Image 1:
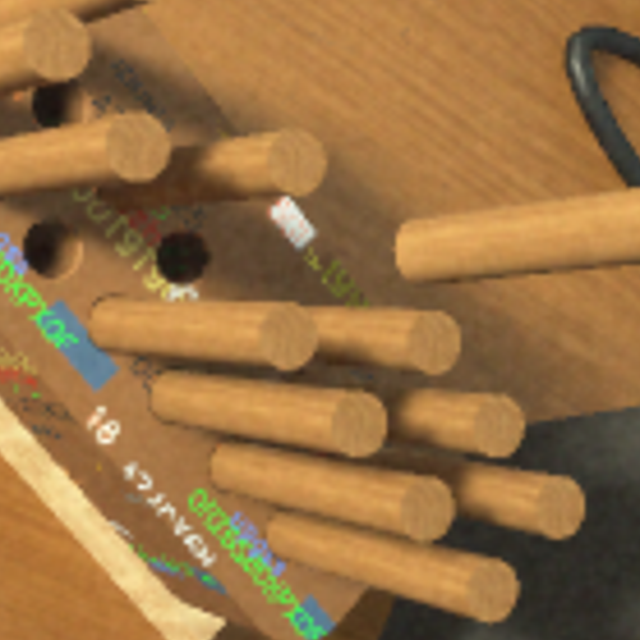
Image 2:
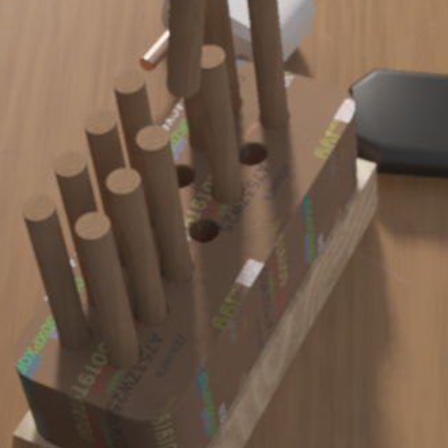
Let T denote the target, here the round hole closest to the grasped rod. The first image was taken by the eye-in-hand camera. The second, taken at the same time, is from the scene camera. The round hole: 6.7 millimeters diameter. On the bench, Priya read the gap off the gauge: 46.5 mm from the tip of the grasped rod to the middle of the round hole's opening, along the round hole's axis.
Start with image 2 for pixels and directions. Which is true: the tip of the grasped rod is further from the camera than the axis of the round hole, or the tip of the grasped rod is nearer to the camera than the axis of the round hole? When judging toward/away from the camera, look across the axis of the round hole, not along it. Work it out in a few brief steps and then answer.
Image 2: tip at [183, 84], round hole at [203, 229]
Image 1: tip at [418, 252], round hole at [183, 257]
Let g be the gap along the axis, d the offset away from image 2's camera, and s the offset to the right in image 2
s ≈ 0.7 mm
In image 2 it looks 28.2 mm out along the axis: 0.65 g + 0.76 d = 28.2
In image 1 it looks 22.6 mm out along the axis: 0.44 g - 0.87 d + 0.24 s = 22.6
Solving: g = 46.2 mm, d = -2.4 mm
Answer: Nearer
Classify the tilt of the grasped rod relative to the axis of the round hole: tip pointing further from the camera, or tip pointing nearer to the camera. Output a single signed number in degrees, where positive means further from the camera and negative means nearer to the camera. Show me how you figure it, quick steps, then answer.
If it were straight, the grasped rod would be seen about 46° from end-on
It's seen about 36° from end-on
Its rear end leans 46 - 36 = 10° nearer to the camera, so its tip points further from the camera
Answer: 10
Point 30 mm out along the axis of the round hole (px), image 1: [309, 255]
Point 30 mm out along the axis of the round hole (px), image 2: [187, 134]
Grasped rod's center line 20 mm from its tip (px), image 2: [186, 19]
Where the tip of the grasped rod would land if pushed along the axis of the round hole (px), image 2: [208, 237]
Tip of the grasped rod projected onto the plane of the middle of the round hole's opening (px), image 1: [201, 257]
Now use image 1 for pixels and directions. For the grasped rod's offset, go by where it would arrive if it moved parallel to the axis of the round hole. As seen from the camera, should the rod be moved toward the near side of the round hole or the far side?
near
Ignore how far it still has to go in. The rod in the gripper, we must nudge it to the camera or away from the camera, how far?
To the camera, 2.4 mm.
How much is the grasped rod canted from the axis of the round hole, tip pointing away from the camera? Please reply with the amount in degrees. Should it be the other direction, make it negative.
-11
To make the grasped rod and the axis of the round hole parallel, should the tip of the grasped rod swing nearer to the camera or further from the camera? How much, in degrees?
Further, 11 degrees
